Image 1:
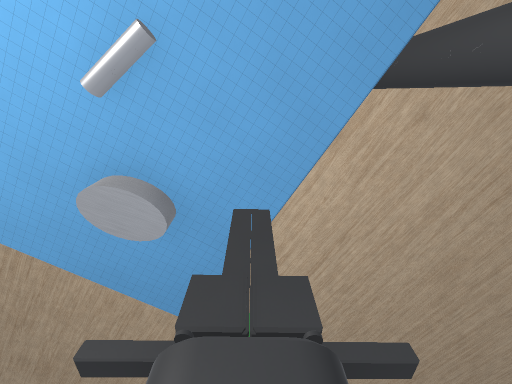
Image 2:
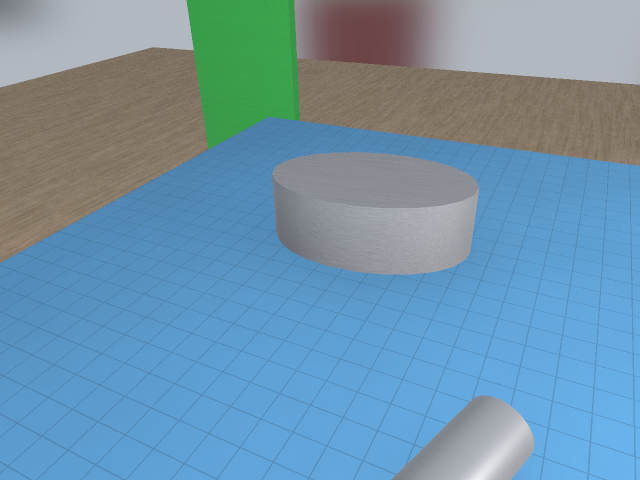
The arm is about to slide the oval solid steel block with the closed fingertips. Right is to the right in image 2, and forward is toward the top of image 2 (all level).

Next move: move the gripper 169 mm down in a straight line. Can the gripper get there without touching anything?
No
